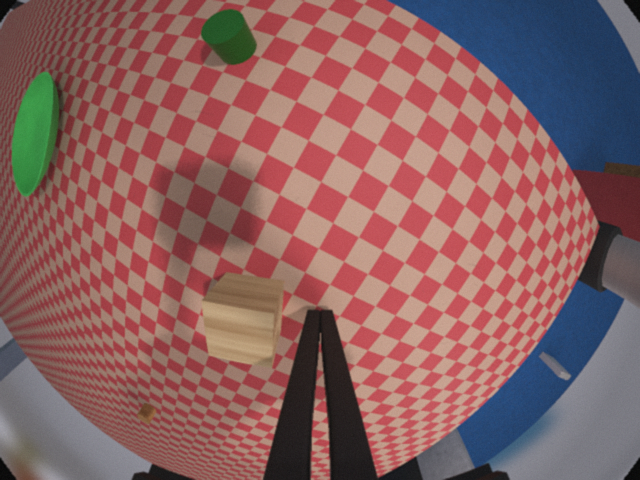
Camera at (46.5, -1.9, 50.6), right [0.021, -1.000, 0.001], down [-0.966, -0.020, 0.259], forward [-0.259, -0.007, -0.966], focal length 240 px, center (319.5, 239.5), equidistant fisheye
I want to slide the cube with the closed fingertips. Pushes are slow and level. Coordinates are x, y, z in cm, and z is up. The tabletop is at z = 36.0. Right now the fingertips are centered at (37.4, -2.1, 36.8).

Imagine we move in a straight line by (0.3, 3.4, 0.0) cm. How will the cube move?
It slides along with almost no turn.

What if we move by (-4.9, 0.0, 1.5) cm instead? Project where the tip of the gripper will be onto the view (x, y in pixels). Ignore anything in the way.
(318, 381)

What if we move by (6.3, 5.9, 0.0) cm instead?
(226, 224)
